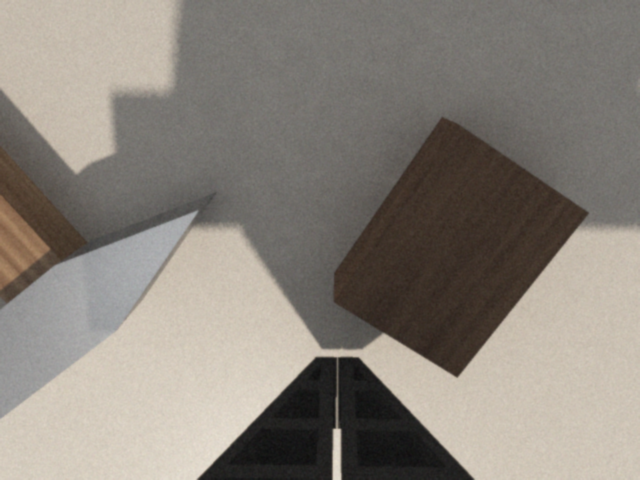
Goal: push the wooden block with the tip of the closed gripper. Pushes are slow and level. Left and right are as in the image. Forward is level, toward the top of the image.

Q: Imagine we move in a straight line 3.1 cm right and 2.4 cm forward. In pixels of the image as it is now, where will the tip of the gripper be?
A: (462, 286)

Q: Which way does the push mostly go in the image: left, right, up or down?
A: right

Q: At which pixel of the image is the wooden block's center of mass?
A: (449, 245)

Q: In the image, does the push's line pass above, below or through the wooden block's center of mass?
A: Below it

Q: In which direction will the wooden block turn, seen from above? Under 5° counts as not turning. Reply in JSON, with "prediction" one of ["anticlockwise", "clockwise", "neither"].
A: {"prediction": "anticlockwise"}
